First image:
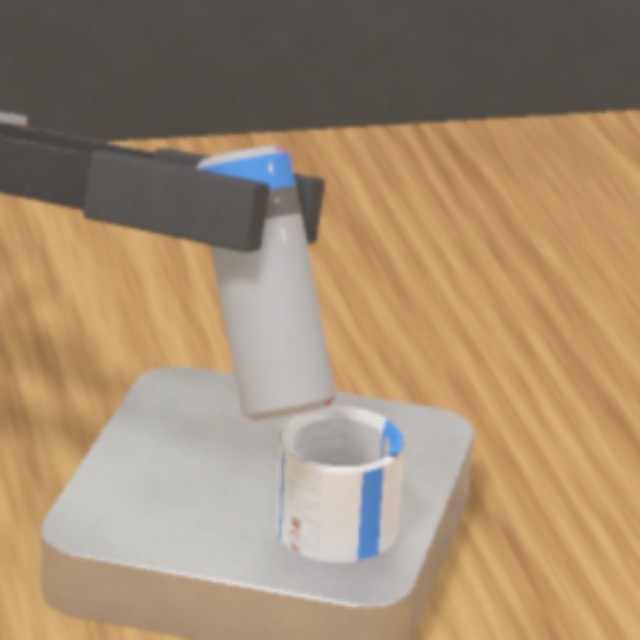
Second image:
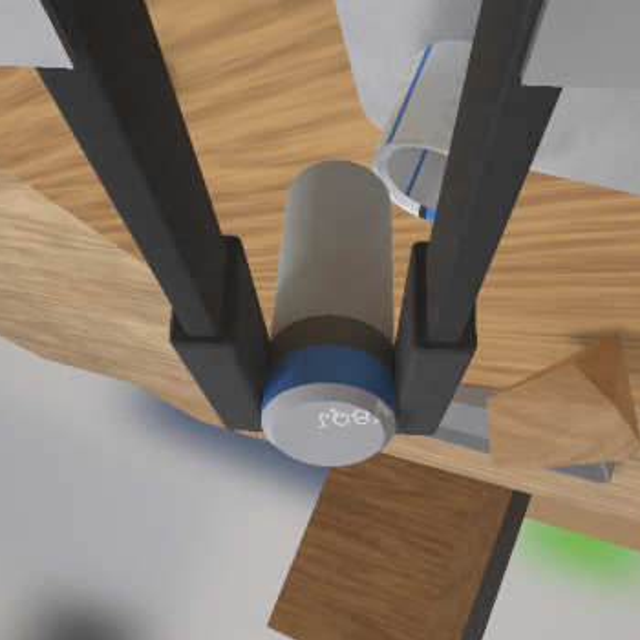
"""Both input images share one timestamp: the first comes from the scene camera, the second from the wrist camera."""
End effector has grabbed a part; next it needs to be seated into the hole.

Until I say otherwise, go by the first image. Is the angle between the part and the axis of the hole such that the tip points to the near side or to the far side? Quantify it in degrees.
28° to the near side

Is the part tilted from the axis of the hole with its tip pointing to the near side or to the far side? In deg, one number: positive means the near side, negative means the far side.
28

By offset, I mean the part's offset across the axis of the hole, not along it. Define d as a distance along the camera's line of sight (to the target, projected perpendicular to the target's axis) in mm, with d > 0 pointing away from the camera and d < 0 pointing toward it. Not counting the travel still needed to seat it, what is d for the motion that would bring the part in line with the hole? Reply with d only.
13.2

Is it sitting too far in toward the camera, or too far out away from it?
Too far in toward the camera

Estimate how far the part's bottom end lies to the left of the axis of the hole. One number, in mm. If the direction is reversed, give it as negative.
12.6

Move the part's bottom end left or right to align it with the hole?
Right

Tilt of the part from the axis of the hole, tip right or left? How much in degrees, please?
14° right

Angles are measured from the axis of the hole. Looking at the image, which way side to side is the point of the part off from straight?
Right
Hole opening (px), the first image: (341, 437)
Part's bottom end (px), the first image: (290, 413)
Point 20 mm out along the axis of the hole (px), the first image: (345, 367)
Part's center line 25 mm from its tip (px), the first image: (270, 310)
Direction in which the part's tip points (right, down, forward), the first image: [0.19, 0.98, 0.02]
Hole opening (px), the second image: (432, 187)
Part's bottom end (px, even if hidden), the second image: (339, 201)
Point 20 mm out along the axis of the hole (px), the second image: (401, 263)
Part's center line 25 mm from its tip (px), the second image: (335, 279)
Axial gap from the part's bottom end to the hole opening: 14.3 mm
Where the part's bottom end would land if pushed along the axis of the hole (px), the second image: (362, 147)
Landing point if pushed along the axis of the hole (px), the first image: (288, 463)

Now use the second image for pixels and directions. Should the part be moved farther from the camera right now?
Yes
